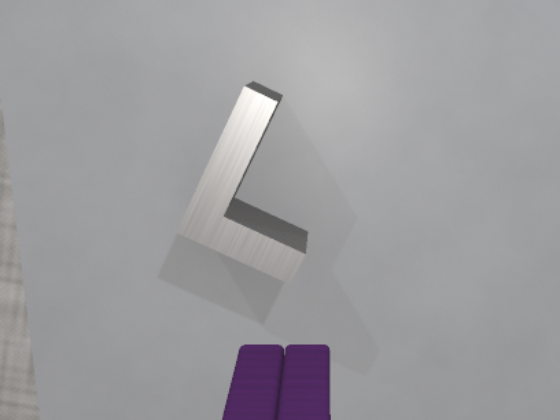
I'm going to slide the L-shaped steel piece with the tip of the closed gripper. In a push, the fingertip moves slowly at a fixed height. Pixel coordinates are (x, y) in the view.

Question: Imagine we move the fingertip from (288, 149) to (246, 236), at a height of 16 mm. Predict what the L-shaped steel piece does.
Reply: It slides, and turns clockwise by about 10° (seen from above).
